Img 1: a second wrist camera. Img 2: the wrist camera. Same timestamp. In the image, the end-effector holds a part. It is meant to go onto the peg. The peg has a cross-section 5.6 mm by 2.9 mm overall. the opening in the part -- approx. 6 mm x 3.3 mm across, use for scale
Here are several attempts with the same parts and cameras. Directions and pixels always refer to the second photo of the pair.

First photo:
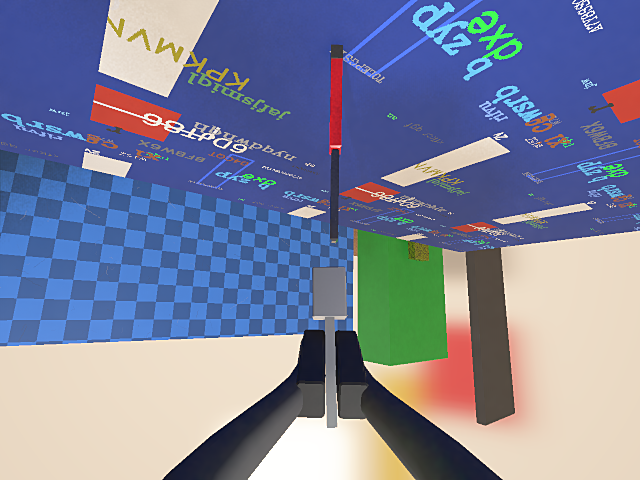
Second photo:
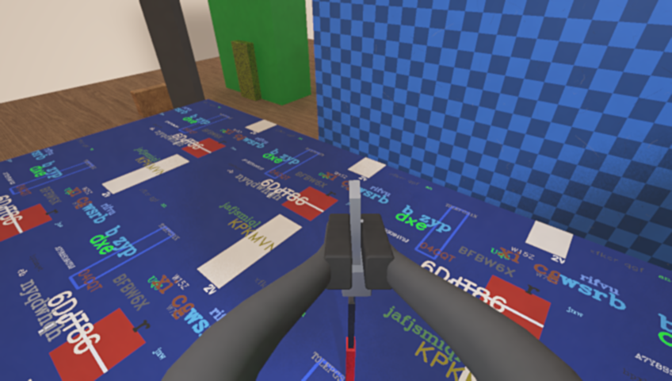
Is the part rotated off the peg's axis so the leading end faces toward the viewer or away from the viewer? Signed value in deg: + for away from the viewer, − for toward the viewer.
+7

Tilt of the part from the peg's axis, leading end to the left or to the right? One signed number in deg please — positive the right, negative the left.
+2

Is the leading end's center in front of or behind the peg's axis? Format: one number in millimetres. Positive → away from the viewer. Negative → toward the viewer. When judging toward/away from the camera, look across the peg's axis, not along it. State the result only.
-0.1
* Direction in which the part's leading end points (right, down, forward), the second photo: [0.05, 0.74, 0.68]

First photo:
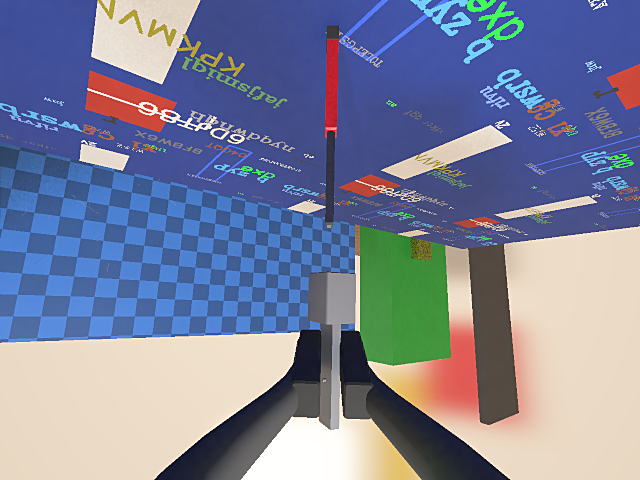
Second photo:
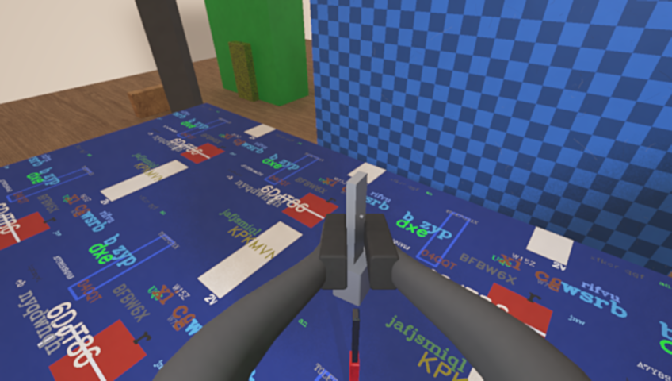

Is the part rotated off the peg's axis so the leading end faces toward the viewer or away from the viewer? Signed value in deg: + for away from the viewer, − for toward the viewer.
-3

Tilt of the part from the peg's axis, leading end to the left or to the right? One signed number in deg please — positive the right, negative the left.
0

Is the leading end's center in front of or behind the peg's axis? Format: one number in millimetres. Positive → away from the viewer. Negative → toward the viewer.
-0.1
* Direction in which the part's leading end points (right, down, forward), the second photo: [0.00, 0.84, 0.54]

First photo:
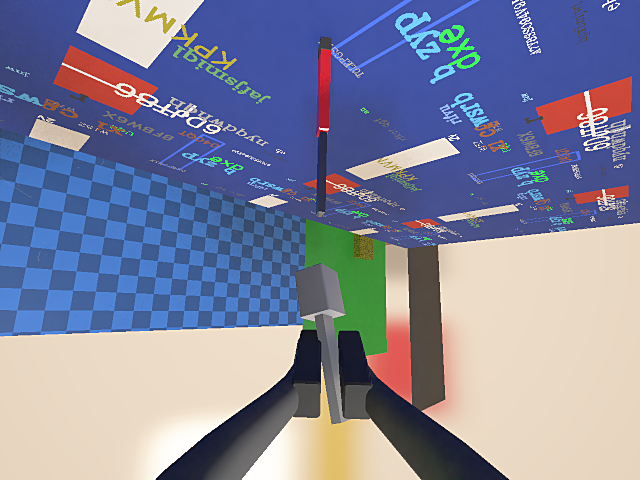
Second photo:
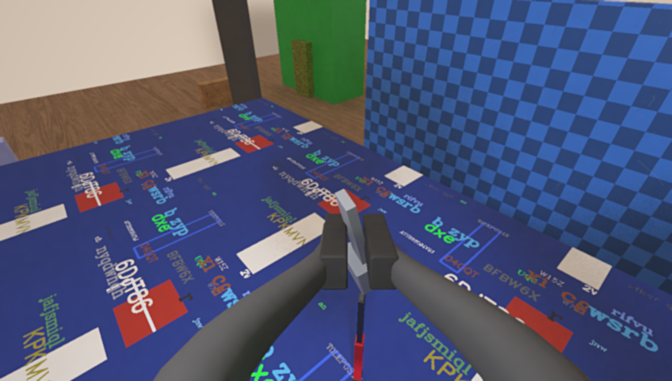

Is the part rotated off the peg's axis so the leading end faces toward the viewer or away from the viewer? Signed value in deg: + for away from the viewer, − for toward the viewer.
+15

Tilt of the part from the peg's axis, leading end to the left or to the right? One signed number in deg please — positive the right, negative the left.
+9

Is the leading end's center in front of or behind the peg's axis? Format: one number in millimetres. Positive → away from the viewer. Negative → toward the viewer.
-6.5
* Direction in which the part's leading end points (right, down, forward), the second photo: [0.20, 0.63, 0.75]

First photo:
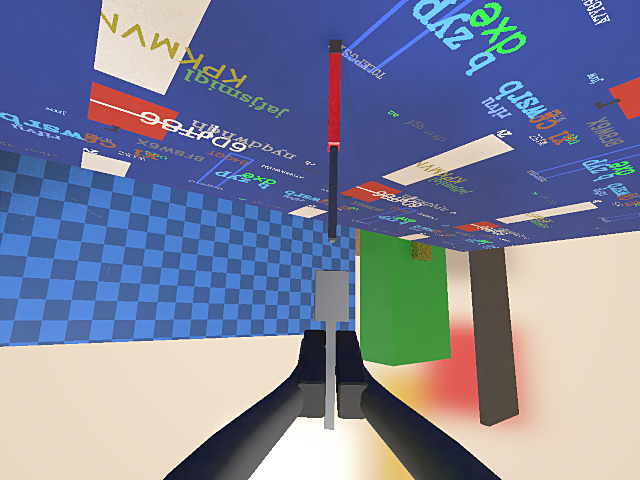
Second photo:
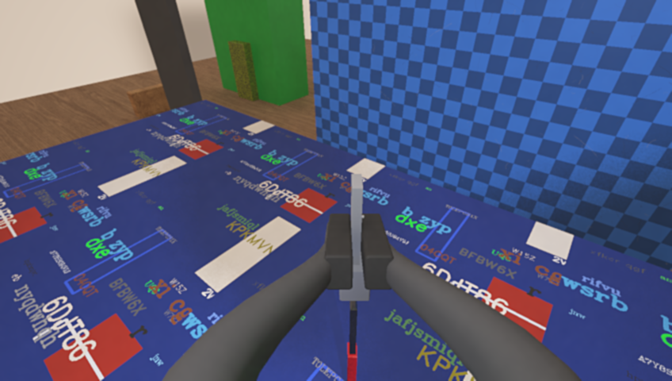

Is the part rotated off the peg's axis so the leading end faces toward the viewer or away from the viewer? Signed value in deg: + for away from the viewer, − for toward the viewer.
0

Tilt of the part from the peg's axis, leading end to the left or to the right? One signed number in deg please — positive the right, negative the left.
0

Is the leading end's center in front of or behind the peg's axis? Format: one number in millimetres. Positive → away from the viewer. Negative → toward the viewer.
0.0
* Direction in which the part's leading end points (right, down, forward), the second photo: [0.01, 0.81, 0.58]
